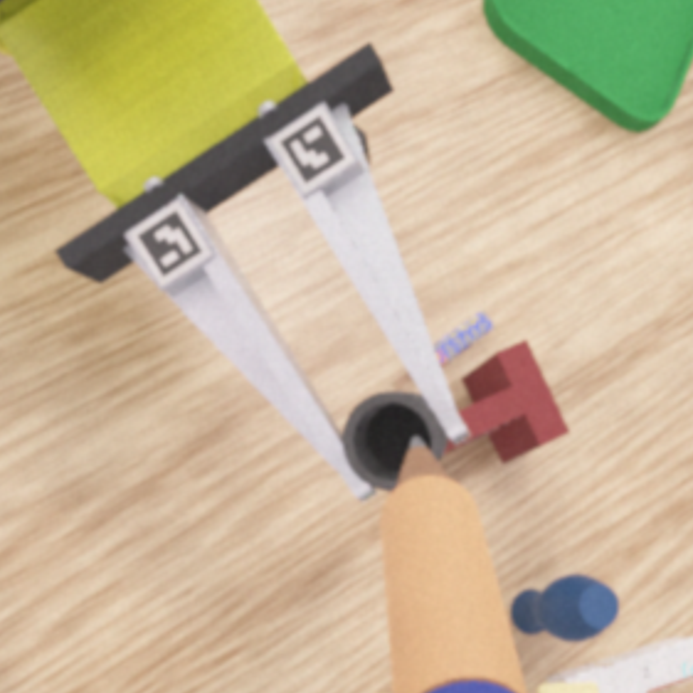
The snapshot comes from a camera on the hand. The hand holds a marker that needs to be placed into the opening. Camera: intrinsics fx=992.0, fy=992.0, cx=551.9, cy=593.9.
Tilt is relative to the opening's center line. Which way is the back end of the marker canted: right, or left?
It's canted right.
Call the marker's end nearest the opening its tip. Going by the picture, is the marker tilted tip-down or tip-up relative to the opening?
tip-up
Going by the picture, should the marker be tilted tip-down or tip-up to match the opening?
tip-down
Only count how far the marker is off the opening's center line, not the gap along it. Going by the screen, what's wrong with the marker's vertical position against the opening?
It's high
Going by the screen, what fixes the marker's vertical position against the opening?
Bring it lower
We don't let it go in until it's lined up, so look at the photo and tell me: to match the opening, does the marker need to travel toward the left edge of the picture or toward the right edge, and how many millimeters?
Toward the left edge, 8.1 mm
